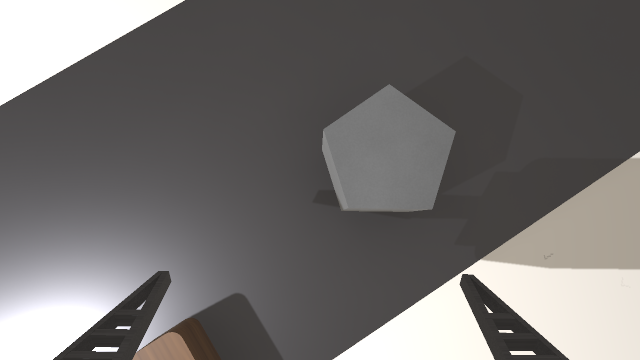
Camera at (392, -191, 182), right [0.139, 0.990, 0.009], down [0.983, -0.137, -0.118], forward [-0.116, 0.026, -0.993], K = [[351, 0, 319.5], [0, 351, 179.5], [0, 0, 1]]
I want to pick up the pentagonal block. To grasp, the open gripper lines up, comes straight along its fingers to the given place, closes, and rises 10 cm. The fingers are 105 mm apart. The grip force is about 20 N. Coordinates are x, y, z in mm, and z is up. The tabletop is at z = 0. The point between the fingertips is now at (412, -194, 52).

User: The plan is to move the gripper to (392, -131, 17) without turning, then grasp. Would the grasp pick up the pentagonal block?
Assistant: No.

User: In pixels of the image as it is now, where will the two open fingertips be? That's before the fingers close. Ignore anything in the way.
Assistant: (332, 204) and (554, 206)
